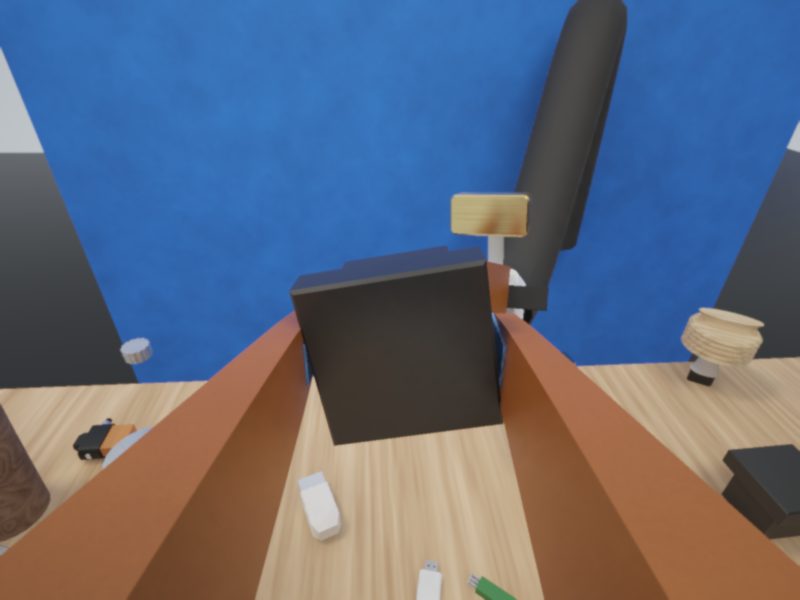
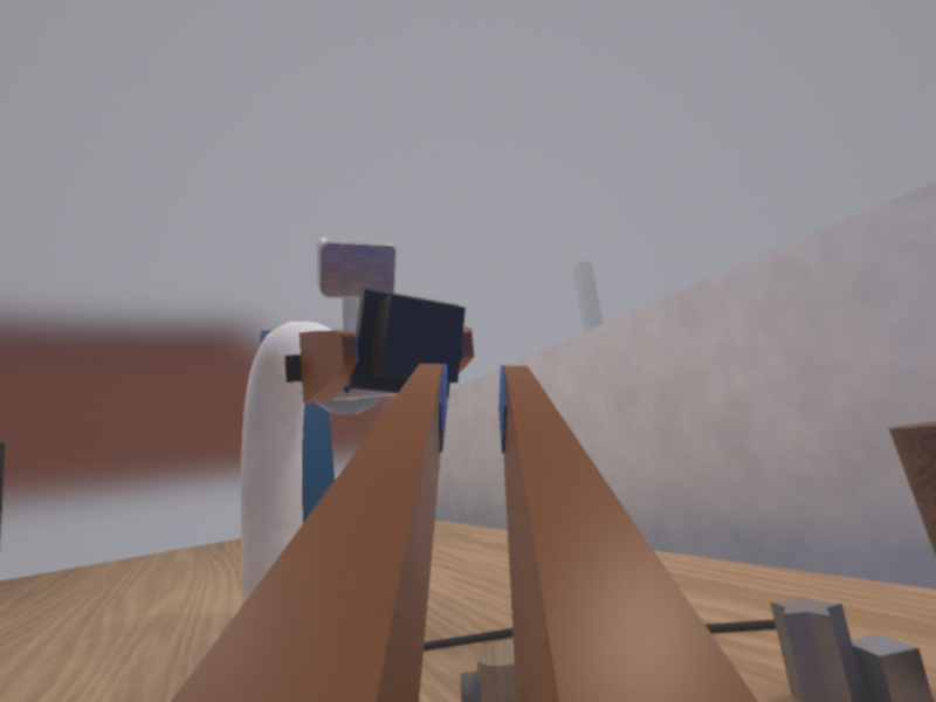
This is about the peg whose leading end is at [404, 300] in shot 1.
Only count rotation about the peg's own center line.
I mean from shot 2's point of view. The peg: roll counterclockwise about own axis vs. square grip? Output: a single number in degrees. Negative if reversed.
-11
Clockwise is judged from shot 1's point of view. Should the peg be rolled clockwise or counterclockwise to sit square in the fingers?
Clockwise
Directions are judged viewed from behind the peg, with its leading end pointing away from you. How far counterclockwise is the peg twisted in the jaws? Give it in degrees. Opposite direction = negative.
11
